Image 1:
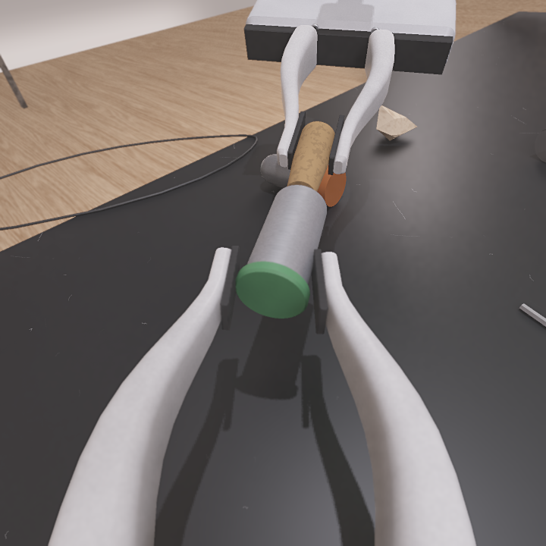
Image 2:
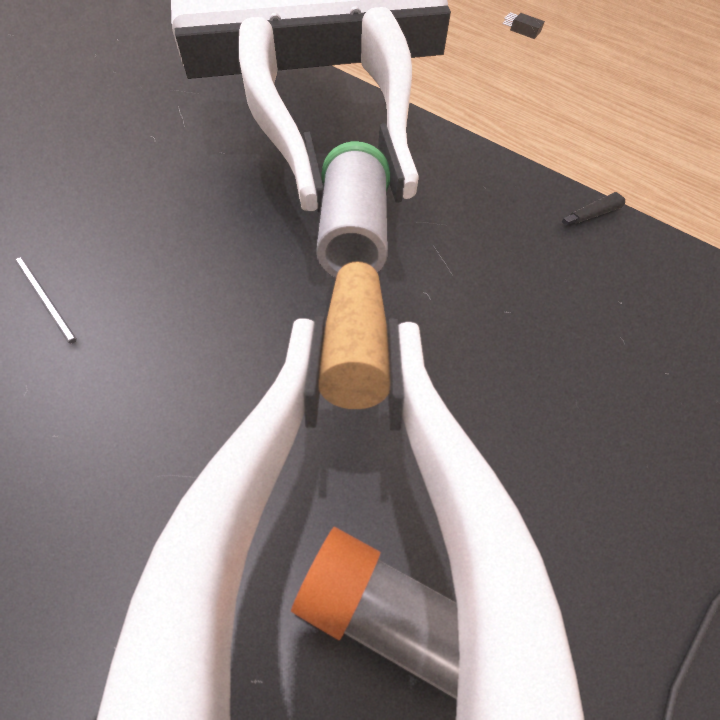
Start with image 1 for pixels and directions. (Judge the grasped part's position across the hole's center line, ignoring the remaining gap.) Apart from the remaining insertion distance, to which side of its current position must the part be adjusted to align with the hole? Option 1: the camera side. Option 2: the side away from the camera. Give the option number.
1
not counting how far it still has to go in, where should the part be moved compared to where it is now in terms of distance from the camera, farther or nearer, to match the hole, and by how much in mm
nearer, 1.2 mm
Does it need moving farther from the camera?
No.
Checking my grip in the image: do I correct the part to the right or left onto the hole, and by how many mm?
Right, 1.8 mm
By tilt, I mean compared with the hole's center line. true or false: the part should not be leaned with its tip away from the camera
true
